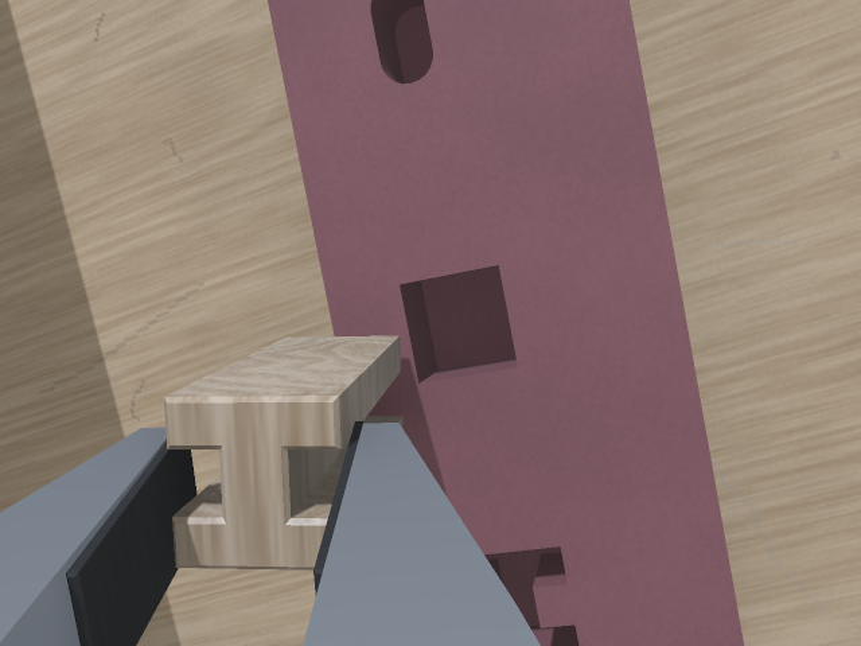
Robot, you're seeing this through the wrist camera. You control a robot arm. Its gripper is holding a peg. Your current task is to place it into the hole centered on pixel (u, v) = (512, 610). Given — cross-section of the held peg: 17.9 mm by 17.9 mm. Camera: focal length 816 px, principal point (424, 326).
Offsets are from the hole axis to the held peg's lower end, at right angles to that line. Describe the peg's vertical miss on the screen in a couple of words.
Too far up

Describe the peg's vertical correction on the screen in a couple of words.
Move it down

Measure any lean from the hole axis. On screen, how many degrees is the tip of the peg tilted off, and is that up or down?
2°, up

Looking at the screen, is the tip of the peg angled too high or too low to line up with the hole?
Too high

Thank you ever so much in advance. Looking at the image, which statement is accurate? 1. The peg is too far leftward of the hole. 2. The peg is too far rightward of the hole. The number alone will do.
1

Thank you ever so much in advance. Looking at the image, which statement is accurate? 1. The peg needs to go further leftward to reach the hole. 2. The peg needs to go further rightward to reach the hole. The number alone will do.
2

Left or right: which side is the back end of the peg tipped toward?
Right

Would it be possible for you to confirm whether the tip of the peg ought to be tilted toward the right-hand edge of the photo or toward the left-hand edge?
It ought to be tilted toward the right-hand edge.

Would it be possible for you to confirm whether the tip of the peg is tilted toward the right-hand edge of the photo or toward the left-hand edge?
It is tilted toward the left-hand edge.

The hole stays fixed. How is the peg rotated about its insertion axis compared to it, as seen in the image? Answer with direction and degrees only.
clockwise 10 degrees
